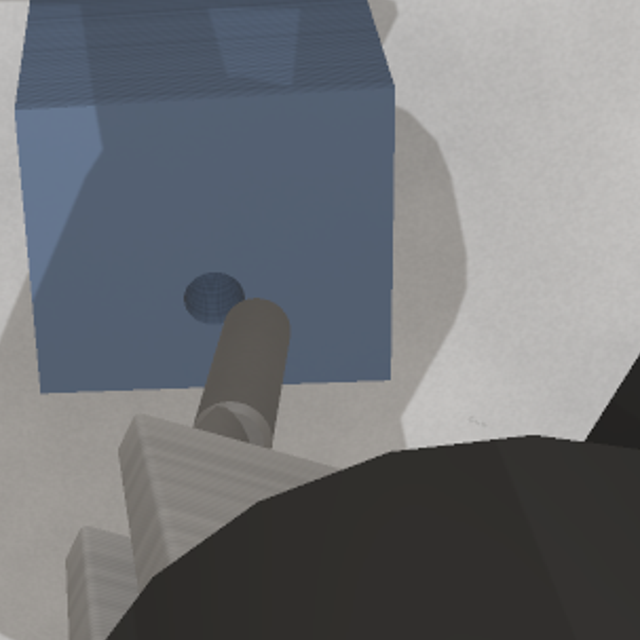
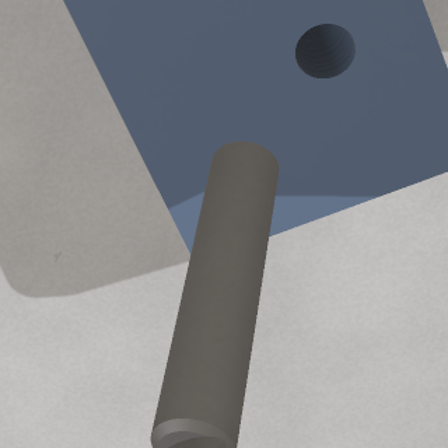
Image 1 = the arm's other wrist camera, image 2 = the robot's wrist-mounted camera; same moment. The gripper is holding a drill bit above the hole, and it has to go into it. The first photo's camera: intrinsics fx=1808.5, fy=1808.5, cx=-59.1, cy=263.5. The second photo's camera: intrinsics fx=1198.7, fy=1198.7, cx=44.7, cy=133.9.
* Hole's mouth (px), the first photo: (214, 298)
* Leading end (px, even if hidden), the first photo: (257, 328)
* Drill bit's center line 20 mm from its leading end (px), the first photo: (244, 383)
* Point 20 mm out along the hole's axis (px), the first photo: (221, 385)
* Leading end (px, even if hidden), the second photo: (245, 163)
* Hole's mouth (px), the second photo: (325, 51)
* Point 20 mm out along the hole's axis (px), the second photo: (352, 122)
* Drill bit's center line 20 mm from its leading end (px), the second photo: (220, 300)
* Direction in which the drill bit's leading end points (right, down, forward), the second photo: [0.24, -0.62, 0.74]
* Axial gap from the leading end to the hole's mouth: 27 mm
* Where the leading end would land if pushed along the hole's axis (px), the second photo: (226, 60)
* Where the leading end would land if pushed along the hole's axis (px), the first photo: (243, 213)
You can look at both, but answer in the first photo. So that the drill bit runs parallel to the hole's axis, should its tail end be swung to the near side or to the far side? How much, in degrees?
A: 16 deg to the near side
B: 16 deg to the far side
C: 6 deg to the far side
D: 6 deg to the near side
B
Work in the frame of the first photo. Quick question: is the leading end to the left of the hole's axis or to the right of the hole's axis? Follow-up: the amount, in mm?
5 mm right
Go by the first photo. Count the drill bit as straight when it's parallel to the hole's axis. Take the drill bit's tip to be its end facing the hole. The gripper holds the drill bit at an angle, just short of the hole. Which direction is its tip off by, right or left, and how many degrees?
Right, 6 degrees
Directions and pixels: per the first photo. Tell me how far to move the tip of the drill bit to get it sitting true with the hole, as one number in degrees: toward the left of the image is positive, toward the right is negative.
6°
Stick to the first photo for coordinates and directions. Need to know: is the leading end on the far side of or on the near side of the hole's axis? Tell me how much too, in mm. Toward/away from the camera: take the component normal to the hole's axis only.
11 mm to the near side
